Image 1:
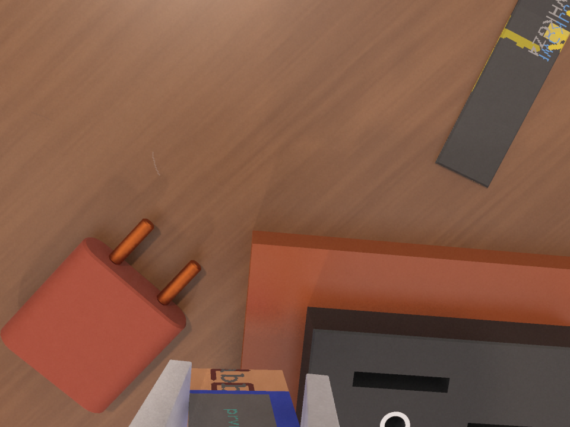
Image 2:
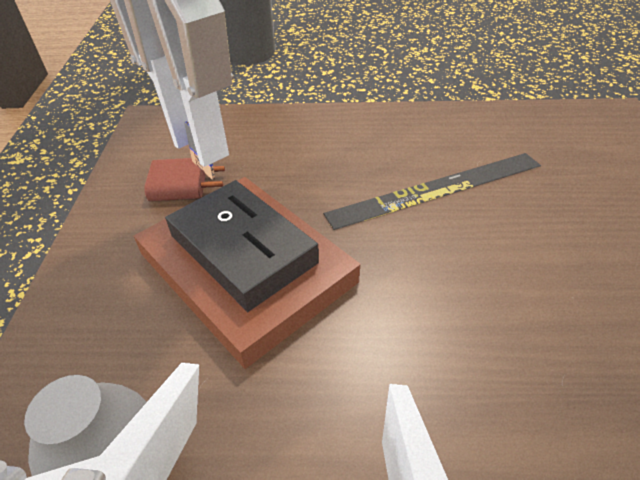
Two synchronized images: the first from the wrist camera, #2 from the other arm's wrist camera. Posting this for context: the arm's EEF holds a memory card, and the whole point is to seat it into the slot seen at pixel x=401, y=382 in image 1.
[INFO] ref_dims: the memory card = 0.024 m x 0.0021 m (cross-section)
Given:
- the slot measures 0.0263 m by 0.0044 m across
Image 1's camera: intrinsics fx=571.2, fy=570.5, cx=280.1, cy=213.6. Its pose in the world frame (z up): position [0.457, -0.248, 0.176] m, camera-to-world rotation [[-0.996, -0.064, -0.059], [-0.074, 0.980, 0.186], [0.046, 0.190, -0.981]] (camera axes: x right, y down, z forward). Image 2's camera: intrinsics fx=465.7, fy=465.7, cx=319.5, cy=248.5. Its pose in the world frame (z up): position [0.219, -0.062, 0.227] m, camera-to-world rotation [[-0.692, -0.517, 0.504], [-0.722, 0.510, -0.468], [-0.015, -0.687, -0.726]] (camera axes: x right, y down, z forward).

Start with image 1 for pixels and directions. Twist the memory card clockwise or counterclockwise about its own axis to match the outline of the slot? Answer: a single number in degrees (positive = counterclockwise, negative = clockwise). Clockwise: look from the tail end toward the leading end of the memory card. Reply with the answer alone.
0
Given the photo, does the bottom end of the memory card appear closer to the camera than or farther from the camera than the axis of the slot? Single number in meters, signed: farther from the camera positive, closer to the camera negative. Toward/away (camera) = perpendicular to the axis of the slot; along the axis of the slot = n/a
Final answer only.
-0.016
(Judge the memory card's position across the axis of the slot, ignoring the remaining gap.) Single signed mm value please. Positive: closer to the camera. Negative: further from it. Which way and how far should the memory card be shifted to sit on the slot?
-16
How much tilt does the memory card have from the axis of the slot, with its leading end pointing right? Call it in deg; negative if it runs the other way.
-5
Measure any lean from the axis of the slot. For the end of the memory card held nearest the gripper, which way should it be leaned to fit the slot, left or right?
left
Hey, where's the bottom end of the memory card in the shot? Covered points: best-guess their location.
x=236, y=372
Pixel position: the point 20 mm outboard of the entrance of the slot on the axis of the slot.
x=422, y=422
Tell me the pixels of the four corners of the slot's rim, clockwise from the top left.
x=354, y=371, x=449, y=377, x=447, y=392, x=352, y=386
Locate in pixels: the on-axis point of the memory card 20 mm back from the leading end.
x=242, y=414
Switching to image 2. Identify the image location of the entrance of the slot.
x=242, y=206
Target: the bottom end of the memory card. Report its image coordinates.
x=203, y=169
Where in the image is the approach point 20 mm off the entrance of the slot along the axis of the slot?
x=237, y=181
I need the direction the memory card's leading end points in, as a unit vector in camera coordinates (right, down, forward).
[-0.05, 0.63, 0.78]
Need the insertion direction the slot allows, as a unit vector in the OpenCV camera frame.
[0.01, 0.69, 0.73]
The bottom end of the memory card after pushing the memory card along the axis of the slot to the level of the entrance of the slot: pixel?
x=204, y=173
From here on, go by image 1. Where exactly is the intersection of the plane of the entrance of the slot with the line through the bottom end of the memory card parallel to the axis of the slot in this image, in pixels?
x=236, y=366
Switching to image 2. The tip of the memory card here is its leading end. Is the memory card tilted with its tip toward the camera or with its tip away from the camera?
It's tilted 5° with its tip away from the camera.
